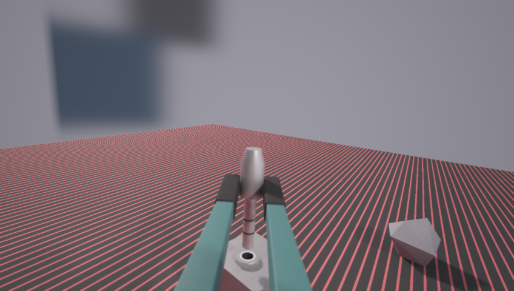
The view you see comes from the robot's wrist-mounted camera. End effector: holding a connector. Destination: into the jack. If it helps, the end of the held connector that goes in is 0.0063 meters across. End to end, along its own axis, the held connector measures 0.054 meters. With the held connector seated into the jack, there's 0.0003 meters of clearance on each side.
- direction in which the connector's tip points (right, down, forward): [-0.06, 0.98, 0.21]
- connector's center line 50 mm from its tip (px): (253, 157)
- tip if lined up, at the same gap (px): (248, 243)
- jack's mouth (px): (247, 255)
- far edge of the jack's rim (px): (247, 252)
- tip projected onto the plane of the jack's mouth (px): (246, 259)
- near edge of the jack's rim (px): (247, 259)
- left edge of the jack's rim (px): (241, 255)
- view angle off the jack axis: 55 degrees

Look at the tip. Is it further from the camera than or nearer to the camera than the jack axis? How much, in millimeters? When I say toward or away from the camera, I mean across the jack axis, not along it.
nearer, 3.1 mm

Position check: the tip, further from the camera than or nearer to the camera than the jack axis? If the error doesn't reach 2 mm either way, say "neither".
nearer
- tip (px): (247, 246)
